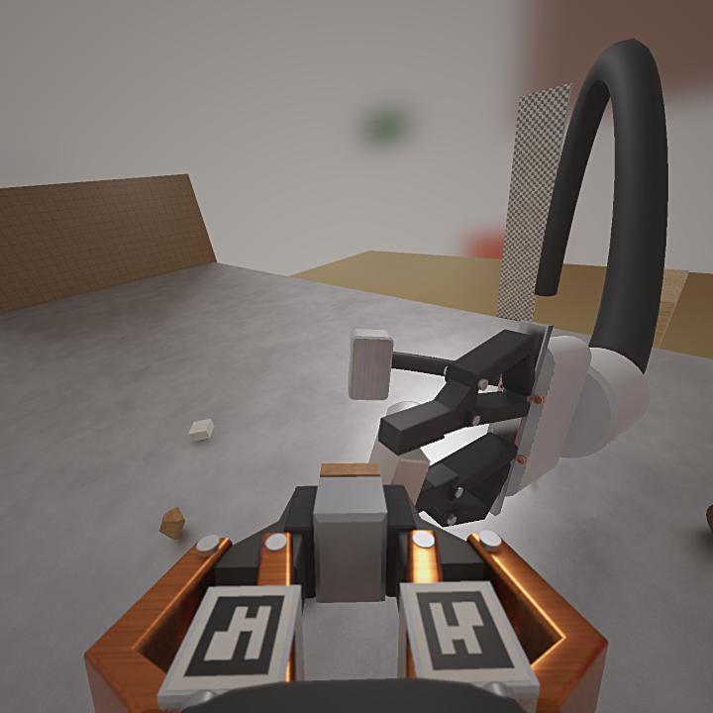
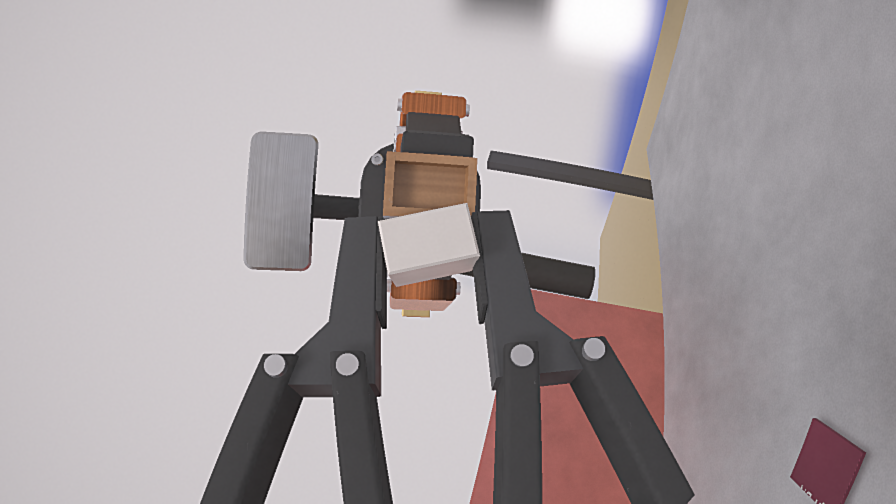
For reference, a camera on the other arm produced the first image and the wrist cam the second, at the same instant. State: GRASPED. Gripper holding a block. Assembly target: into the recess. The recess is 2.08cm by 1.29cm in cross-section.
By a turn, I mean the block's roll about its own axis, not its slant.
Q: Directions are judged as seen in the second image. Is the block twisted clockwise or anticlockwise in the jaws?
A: anticlockwise

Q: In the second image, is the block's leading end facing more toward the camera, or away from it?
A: away
